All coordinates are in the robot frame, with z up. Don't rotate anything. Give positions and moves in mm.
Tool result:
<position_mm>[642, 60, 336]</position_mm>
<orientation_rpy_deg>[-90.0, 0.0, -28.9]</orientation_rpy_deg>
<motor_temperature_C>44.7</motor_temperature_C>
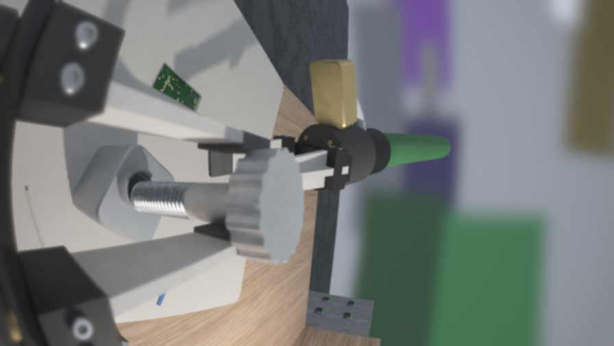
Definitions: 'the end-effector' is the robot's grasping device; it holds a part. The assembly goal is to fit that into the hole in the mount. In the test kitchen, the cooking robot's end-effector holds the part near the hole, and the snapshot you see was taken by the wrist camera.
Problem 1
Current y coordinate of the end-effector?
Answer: 60
